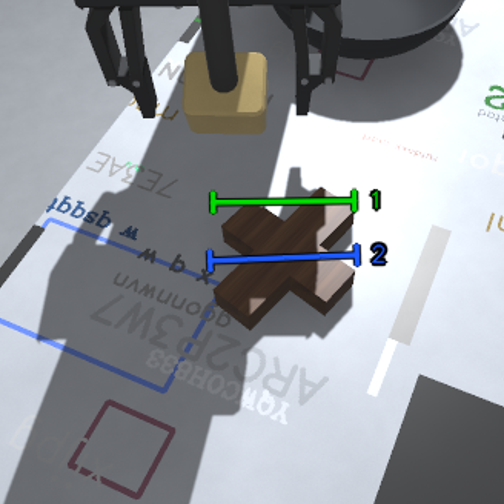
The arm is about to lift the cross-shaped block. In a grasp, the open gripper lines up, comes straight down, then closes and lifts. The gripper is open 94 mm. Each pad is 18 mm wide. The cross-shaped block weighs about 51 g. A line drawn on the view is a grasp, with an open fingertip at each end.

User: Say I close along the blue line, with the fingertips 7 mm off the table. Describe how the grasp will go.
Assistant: It's held firmly, and lifts cleanly.
